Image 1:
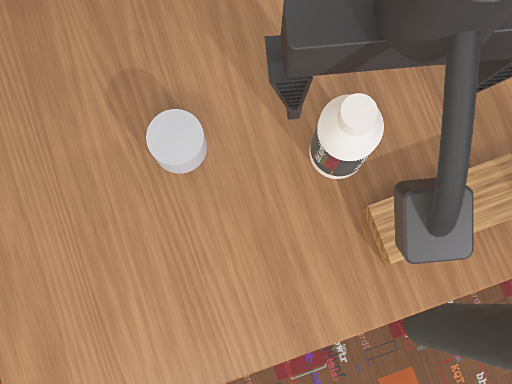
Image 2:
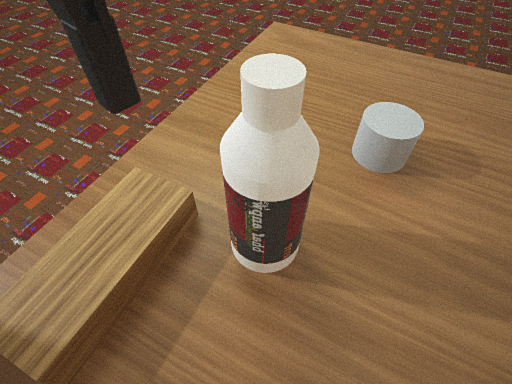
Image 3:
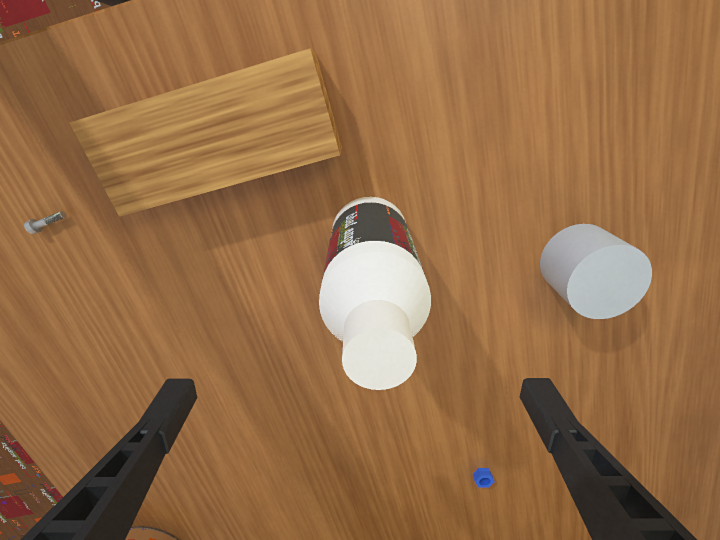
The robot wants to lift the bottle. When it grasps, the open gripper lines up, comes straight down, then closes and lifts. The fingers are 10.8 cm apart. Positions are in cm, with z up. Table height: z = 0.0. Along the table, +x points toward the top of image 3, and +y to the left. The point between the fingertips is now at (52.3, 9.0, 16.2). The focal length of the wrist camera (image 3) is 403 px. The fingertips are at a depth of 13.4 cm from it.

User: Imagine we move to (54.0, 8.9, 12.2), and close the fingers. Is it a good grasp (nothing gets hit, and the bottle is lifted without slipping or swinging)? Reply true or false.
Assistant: false

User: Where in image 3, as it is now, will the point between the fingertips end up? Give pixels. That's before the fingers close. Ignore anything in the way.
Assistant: (361, 288)

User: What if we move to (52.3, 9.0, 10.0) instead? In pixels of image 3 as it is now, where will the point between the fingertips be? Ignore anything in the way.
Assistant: (358, 299)

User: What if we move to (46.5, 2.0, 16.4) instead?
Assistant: (537, 510)

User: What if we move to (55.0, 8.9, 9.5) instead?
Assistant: (361, 242)

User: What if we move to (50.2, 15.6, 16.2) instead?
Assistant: (171, 435)
